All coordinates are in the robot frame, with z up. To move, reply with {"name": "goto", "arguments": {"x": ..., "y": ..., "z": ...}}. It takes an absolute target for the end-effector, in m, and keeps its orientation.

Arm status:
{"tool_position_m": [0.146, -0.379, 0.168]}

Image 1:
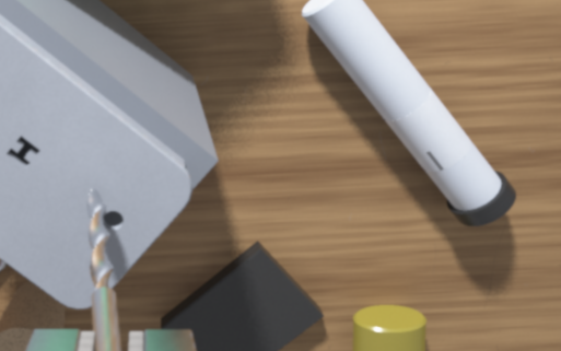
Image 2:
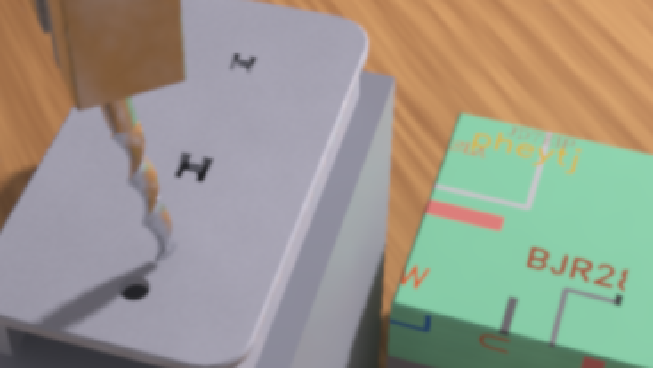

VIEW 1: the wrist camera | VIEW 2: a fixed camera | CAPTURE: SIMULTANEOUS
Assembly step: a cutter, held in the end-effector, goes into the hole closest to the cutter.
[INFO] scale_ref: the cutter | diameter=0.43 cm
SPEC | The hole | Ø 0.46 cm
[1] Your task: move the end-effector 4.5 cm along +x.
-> {"name": "goto", "arguments": {"x": 0.191, "y": -0.379, "z": 0.168}}
